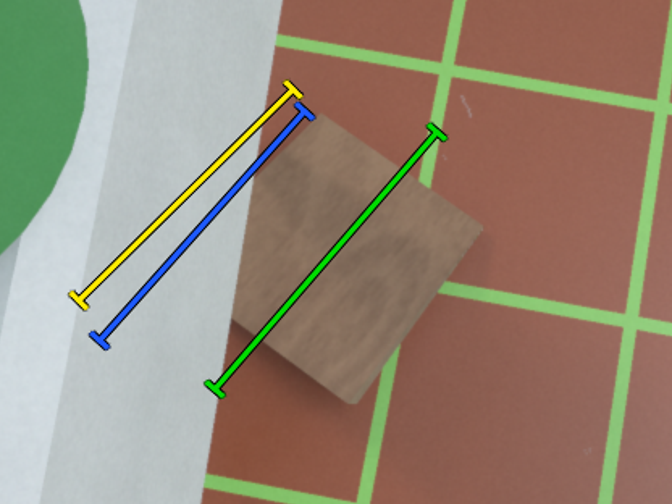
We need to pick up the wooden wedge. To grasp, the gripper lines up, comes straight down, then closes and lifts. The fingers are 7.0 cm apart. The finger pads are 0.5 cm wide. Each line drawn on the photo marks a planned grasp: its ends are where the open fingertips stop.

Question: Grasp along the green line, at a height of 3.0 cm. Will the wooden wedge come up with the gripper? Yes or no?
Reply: No
